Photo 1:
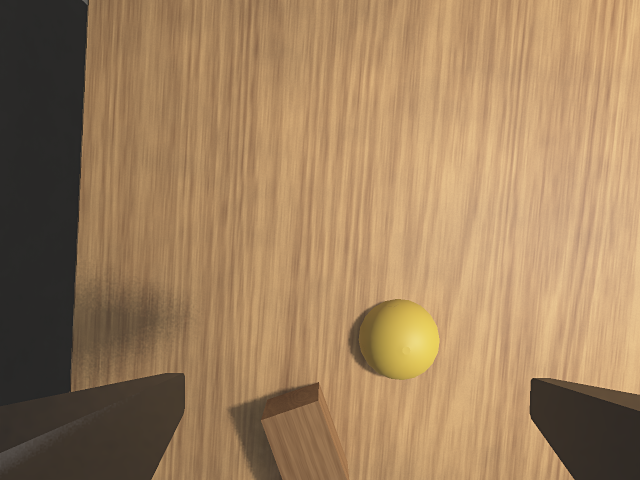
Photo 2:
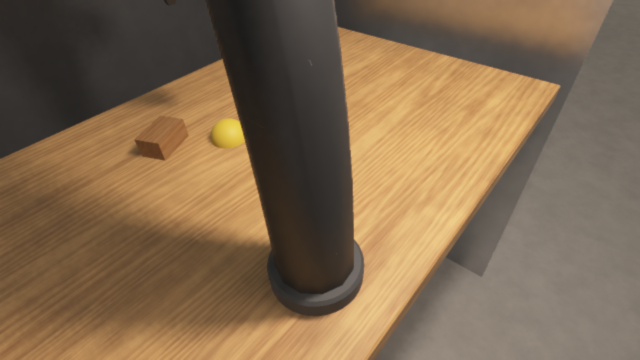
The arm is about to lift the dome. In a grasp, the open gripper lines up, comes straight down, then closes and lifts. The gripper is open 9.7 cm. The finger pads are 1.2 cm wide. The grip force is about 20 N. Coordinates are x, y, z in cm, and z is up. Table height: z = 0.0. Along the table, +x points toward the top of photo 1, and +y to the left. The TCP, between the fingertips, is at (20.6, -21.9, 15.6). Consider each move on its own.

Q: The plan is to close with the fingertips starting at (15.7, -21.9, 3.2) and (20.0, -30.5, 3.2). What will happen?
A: The fingers miss it, and close on air.

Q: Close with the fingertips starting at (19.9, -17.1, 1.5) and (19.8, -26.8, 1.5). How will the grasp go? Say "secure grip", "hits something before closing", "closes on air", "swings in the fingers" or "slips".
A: hits something before closing

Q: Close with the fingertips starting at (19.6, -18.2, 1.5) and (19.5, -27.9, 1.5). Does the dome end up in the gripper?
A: No
